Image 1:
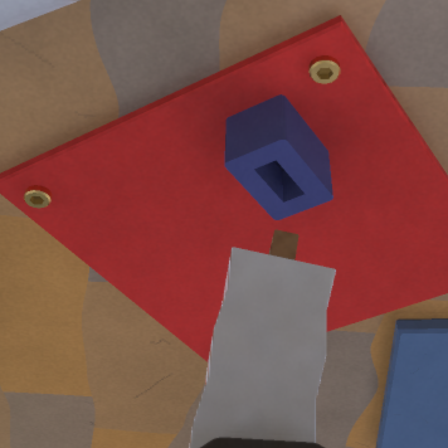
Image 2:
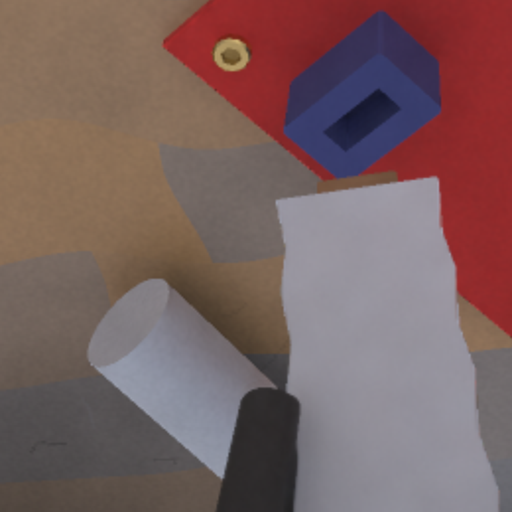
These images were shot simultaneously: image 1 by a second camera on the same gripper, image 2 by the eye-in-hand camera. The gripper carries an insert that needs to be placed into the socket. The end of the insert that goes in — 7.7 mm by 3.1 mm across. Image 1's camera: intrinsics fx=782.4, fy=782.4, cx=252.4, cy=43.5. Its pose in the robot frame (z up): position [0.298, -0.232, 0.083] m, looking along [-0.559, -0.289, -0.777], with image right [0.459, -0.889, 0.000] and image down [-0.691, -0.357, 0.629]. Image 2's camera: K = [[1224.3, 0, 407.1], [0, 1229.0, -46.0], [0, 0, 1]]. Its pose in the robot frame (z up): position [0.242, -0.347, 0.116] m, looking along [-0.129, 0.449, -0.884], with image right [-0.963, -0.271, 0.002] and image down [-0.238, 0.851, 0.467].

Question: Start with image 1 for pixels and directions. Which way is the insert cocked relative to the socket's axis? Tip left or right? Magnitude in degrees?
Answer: right, 10°
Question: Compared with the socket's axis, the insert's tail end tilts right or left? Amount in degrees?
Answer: left, 10°
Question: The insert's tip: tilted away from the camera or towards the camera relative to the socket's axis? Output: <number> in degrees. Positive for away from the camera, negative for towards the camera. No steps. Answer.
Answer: -5
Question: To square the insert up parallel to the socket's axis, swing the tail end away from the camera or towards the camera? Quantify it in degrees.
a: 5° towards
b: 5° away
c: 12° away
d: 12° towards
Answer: a
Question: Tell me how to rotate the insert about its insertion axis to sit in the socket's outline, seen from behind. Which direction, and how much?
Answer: Counterclockwise, 38 degrees
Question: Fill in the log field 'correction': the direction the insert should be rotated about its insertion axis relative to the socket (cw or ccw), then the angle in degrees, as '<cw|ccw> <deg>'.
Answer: ccw 38
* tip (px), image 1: [282, 247]
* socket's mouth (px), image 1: [279, 181]
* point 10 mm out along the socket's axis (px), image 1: [282, 241]
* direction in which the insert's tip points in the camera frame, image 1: [0.17, -0.69, 0.71]
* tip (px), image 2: [357, 186]
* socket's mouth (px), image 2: [361, 120]
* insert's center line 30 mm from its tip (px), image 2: [393, 477]
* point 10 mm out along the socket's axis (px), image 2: [358, 181]
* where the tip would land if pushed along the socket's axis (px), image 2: [361, 120]
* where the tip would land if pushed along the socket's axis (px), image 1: [280, 181]
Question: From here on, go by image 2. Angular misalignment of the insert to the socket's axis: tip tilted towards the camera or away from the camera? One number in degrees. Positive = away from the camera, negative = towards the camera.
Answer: -8
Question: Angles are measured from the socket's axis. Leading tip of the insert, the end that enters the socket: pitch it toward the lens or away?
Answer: Away
